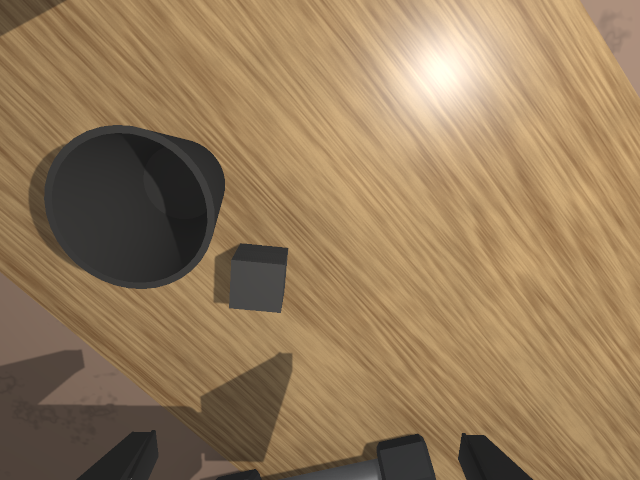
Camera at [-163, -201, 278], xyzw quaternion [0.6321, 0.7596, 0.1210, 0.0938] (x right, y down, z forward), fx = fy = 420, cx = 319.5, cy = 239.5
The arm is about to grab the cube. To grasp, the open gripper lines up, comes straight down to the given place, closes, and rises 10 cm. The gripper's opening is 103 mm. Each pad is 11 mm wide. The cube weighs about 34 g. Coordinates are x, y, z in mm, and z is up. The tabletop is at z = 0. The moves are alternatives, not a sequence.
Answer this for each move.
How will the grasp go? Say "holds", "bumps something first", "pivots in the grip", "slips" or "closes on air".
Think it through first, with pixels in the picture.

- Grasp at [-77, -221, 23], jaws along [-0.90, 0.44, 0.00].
Open fingertips: [216, 299] and [308, 175]
Their height above the table: 23 mm
Way in: clear.
The fingers overlap it by 11 mm from their tips.
They meet a corner or a slope.
That's too steep for friction to hold.
Answer: slips

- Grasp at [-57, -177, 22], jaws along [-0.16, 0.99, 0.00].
Open fingertips: [244, 279] and [399, 281]
Their height above the table: 22 mm
Way in: a finger hits the cube at [240, 278].
Answer: bumps something first

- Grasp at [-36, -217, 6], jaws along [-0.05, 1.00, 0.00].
Open fingertips: [186, 279] and [332, 297]
Their height above the table: 6 mm
Way in: clear.
The fingers overlap it by 27 mm from their tips.
Width at the pads: 33 mm
Once gripped, the pads press on it head-on.
Weight: about 34 g
Center of mass: [259, 276], 15 mm horizontally from the middle of where it's gripped
The pads can hold that.
Answer: holds

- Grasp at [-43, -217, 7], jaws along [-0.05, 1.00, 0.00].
Open fingertips: [186, 271] and [333, 290]
Their height above the table: 7 mm
Way in: clear.
The fingers overlap it by 26 mm from their tips.
Width at the pads: 33 mm
Once gripped, the pads press on it head-on.
Weight: about 34 g
Center of mass: [259, 276], 7 mm horizontally from the middle of where it's gripped
The pads can hold that.
Answer: holds

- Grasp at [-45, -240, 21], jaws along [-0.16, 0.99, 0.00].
Open fingertips: [146, 278] and [302, 281]
Their height above the table: 21 mm
Way in: clear.
The fingers overlap it by 13 mm from their tips.
Width at the pads: 32 mm
Once gripped, the pads press on it head-on.
Weight: about 34 g
Center of mass: [259, 276], 1 mm horizontally from the middle of where it's gripped
The pads can hold that.
Answer: holds

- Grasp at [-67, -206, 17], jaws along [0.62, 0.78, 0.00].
Open fingertips: [226, 197] and [332, 308]
Their height above the table: 17 mm
Way in: a finger hits the cup at [207, 218].
Answer: bumps something first

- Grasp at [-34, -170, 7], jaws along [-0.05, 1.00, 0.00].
Open fingertips: [253, 294] and [397, 311]
Their height above the table: 7 mm
Way in: a finger hits the cube at [248, 303].
Answer: bumps something first
